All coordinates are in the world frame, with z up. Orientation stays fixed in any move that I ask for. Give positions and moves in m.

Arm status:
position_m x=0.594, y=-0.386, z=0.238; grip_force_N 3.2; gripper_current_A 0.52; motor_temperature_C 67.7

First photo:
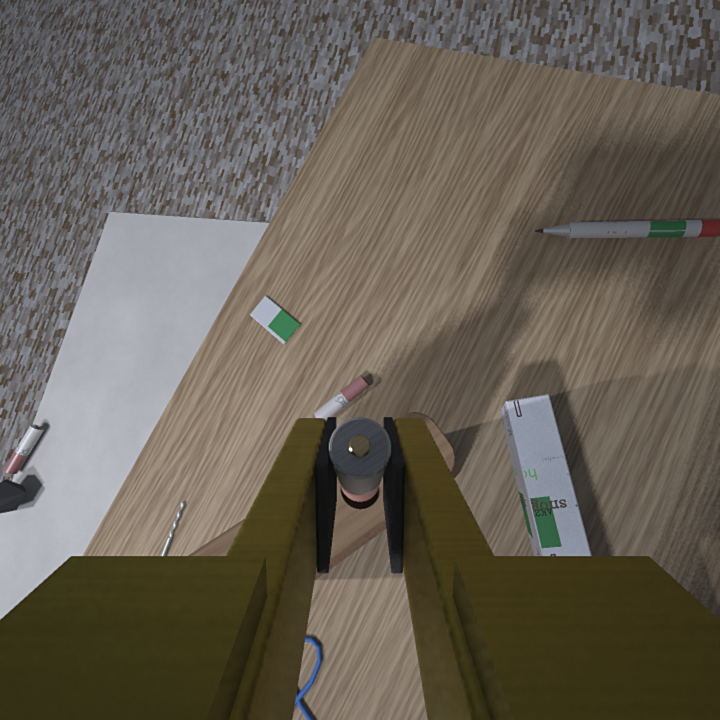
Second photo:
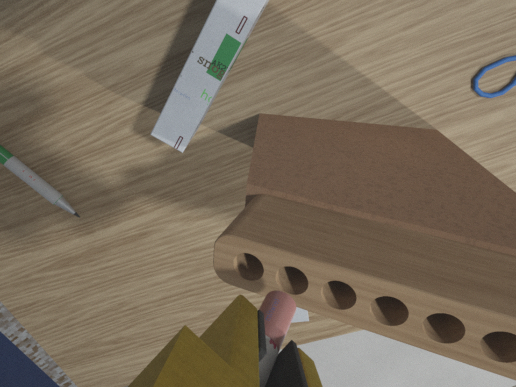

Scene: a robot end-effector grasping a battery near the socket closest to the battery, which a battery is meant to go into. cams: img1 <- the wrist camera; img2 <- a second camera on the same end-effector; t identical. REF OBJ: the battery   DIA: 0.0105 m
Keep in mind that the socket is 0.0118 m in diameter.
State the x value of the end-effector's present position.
0.594
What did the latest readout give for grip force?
3.2 N
